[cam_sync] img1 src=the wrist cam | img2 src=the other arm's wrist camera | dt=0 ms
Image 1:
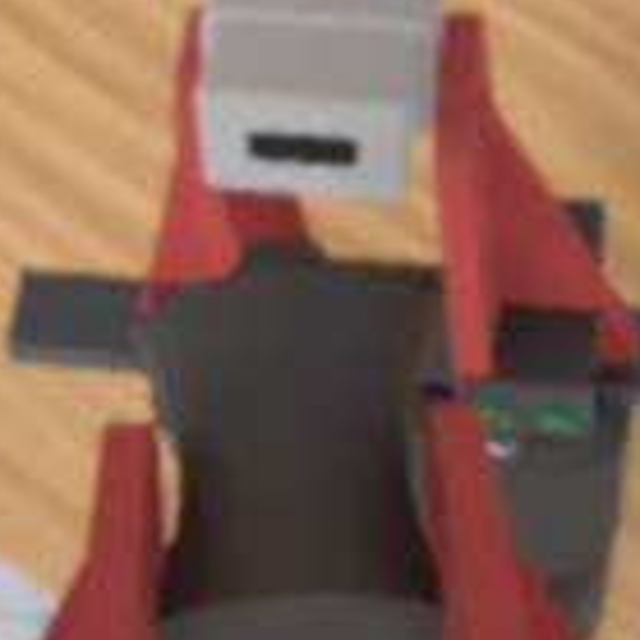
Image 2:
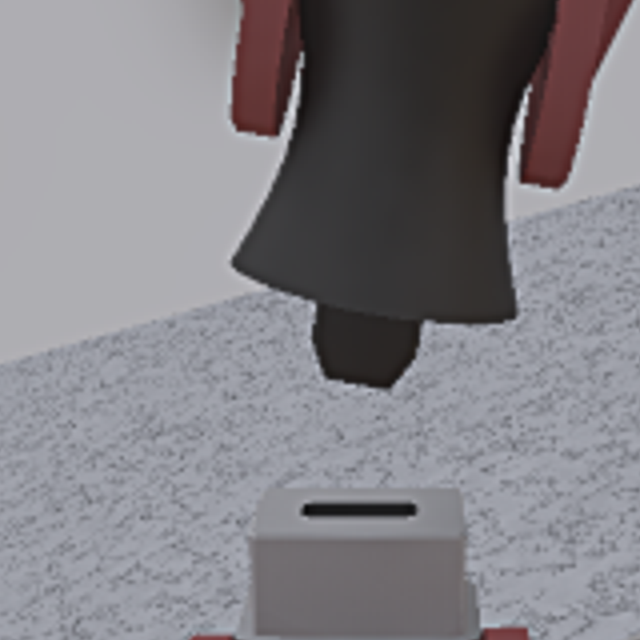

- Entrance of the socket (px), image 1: (302, 149)
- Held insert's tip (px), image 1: (282, 245)
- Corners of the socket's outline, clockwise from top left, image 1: (244, 129), (359, 137), (360, 169), (247, 160)
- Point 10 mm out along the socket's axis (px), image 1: (286, 227)
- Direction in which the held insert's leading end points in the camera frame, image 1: [-0.02, -0.73, 0.68]
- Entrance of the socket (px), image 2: (359, 509)
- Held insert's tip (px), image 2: (357, 381)
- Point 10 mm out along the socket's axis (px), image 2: (357, 408)
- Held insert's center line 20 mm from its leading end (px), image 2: (395, 173)
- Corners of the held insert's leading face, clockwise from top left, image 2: (325, 372), (391, 384), (390, 391), (323, 379)
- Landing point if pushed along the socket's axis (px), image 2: (359, 508)
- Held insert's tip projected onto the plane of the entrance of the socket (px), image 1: (302, 147)
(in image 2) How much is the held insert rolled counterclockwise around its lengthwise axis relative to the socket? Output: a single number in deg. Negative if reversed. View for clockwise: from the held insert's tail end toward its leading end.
-2
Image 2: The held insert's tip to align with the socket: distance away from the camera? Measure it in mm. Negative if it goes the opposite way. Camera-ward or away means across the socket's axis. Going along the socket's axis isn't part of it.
0
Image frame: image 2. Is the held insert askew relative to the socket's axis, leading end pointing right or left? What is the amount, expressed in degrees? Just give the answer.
11° left
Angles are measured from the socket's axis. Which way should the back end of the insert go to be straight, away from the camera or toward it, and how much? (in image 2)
Away from the camera, 4 degrees.
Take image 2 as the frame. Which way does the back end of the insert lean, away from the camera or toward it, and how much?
Toward the camera, 4 degrees.
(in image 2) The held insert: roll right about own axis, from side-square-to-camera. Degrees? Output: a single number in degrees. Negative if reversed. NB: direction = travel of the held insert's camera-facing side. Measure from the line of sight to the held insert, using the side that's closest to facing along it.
-1
